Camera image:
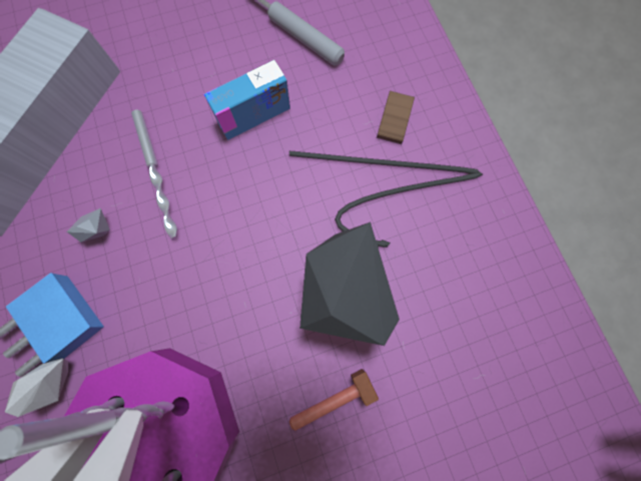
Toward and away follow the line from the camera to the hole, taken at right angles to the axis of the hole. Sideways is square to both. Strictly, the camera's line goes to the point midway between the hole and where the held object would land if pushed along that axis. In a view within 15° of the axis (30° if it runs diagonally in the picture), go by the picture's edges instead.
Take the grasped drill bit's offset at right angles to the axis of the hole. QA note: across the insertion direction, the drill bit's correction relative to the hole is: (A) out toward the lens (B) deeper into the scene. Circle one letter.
A
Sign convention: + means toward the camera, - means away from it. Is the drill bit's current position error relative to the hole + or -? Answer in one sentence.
The error is -.
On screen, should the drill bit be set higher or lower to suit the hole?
lower
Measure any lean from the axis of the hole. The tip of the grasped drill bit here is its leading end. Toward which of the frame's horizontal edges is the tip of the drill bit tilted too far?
Toward the bottom edge
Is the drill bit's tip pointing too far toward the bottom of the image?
Yes
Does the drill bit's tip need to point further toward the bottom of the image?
No
